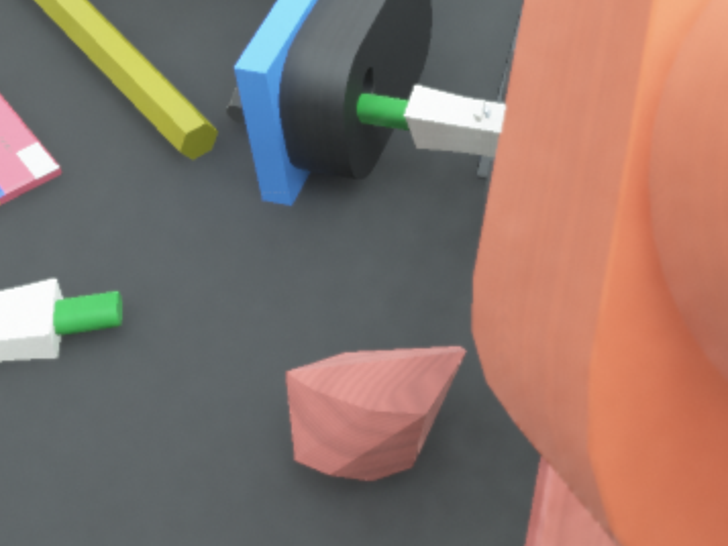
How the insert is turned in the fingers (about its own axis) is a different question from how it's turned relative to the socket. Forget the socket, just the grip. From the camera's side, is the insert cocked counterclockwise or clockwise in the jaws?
clockwise
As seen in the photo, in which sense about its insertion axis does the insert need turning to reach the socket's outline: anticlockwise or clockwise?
clockwise
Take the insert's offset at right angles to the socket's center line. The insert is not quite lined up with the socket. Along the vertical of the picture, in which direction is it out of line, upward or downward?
Downward
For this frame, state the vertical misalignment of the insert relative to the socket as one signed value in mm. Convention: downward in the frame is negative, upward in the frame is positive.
-4.5 mm
